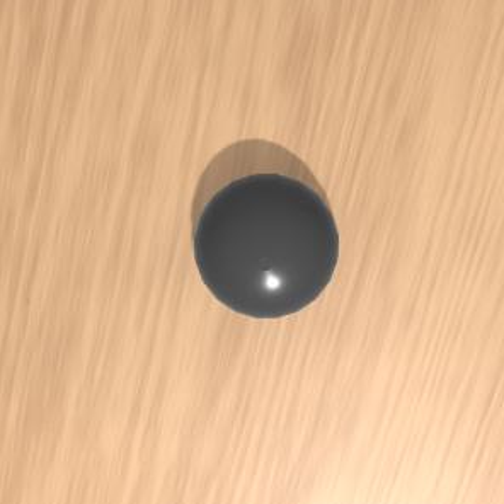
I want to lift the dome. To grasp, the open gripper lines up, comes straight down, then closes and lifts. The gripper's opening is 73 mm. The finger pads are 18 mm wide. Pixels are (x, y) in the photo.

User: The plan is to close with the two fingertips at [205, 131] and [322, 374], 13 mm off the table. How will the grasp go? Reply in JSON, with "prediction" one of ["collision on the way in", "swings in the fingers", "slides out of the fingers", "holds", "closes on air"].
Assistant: {"prediction": "slides out of the fingers"}
